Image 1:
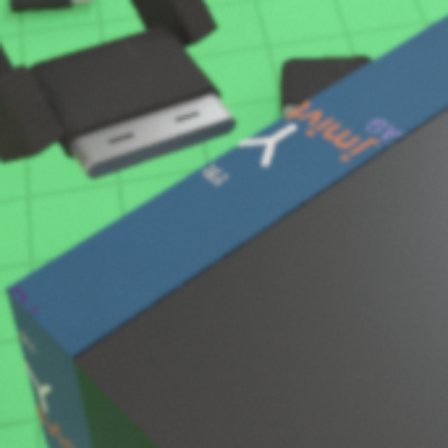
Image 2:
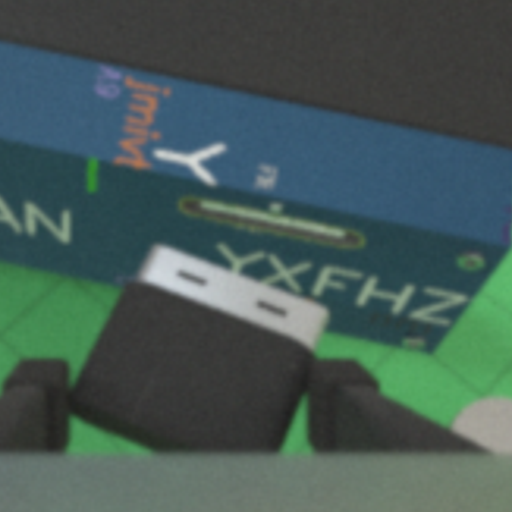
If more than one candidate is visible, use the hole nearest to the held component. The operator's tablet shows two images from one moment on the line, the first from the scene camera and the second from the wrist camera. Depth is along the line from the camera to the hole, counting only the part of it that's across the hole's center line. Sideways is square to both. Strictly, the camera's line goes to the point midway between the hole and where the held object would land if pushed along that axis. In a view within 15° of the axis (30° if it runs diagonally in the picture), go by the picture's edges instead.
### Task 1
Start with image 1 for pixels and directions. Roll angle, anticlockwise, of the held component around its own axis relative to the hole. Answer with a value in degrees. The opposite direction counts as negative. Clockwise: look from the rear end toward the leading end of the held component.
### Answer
4
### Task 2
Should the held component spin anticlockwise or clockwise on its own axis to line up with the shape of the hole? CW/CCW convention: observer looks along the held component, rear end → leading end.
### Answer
Clockwise
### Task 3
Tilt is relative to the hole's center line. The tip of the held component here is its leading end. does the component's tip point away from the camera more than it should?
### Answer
no
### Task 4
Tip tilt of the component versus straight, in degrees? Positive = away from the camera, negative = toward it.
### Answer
-6°
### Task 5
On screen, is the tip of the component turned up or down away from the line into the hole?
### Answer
down
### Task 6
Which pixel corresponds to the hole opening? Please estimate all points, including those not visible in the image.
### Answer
[195, 204]
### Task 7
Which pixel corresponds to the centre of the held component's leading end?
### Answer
[163, 148]
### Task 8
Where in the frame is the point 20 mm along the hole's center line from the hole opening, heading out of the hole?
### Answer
[134, 154]
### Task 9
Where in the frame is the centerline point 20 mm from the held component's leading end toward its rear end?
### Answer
[123, 93]
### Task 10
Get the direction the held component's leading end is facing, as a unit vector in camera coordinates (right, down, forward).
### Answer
[0.49, 0.52, -0.70]
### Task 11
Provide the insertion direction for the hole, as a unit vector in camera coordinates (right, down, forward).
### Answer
[0.66, 0.43, -0.61]
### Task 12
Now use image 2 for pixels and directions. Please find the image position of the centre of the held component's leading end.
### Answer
[239, 281]
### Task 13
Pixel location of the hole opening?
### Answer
[271, 222]
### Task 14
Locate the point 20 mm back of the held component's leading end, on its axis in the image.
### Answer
[194, 377]
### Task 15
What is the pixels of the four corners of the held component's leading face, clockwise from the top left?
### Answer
[154, 241], [329, 308], [325, 321], [154, 256]
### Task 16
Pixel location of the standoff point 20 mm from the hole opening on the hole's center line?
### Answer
[253, 319]
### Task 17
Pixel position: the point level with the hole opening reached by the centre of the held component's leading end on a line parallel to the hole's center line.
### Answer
[253, 210]
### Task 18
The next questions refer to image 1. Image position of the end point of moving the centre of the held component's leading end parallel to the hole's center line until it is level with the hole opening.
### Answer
[209, 185]
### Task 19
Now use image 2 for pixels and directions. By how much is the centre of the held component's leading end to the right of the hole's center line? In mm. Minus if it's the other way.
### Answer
-3.6
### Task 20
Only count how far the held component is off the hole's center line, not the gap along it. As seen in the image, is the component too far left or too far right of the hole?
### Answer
Too far left
